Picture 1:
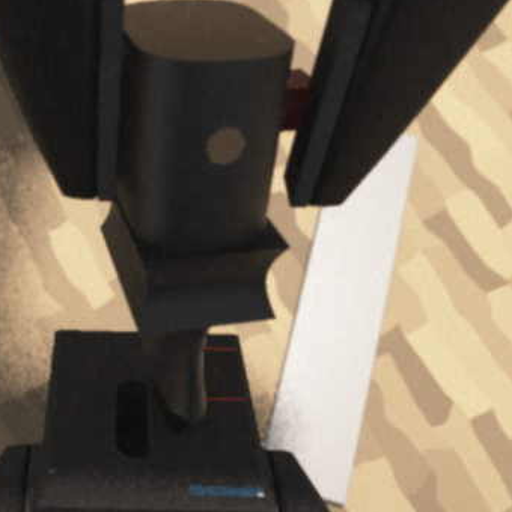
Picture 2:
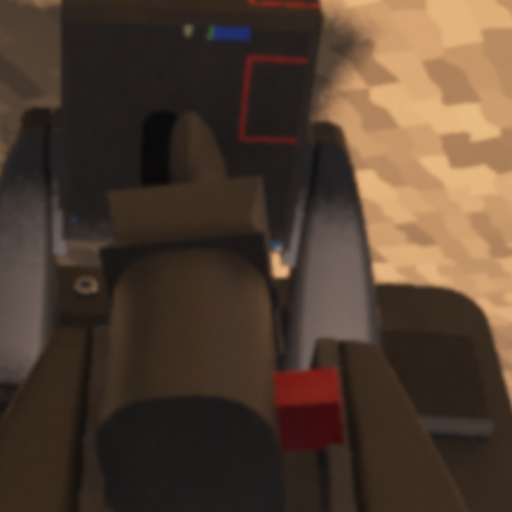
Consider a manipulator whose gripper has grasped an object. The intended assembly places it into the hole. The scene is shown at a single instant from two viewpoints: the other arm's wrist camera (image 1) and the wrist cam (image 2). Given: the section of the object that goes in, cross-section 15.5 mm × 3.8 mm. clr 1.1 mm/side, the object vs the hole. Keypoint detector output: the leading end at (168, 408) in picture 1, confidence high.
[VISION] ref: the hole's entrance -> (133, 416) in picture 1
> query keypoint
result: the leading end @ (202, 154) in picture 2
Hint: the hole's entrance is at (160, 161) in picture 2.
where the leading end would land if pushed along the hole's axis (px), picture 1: (168, 409)
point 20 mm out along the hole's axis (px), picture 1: (139, 324)
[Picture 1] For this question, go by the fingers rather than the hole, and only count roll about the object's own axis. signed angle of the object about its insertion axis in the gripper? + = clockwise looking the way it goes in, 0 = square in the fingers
-12°
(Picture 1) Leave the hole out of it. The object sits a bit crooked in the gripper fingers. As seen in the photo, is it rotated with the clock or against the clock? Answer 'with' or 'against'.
against
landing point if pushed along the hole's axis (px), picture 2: (202, 152)
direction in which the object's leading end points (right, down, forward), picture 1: [0.00, 0.78, 0.63]
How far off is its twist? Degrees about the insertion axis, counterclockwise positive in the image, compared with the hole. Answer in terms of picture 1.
+12
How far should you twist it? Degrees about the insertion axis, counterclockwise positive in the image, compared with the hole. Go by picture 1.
-12
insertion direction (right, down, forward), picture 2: [0.06, -0.56, 0.83]
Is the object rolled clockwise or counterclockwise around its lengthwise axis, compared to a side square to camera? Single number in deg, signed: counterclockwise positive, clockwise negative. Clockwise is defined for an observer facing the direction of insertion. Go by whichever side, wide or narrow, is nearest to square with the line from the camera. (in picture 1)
18
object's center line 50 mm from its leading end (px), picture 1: (191, 123)
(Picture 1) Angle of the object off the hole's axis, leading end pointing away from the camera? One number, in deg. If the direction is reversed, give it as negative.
-1
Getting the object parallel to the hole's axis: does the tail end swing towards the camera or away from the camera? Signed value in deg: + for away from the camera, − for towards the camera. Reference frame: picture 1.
-1
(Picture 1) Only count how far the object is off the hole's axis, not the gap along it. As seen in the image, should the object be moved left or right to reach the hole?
Left
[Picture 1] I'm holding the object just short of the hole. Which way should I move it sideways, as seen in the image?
Left.
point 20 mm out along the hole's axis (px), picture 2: (156, 244)
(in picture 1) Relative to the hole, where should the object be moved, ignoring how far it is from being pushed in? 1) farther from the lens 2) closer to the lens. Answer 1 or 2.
2
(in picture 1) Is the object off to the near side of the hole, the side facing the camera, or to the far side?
far
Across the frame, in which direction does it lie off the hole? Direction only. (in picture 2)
right
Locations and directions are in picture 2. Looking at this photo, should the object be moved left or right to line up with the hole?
It should be moved left.
